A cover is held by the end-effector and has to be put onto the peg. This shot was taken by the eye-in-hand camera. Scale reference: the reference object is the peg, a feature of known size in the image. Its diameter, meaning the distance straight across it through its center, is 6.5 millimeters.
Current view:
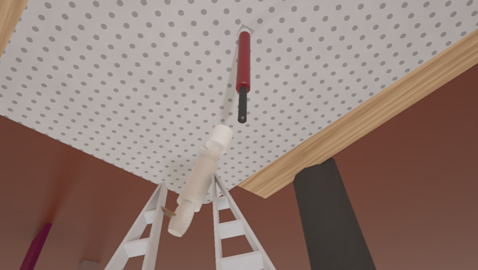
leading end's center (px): x=223, y=131
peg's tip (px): x=242, y=121
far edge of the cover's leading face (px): x=223, y=138
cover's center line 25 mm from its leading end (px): x=209, y=160
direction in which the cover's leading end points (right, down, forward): [0.31, -0.72, 0.61]
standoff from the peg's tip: 10.0 mm
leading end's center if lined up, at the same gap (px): x=241, y=130
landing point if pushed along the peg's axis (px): x=224, y=122

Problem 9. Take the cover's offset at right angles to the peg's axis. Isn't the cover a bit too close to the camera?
No

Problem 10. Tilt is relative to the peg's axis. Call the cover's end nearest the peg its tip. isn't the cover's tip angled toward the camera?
yes

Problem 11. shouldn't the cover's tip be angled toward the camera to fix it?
no

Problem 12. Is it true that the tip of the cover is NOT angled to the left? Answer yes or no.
yes

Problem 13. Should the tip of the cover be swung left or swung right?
It should be swung left.
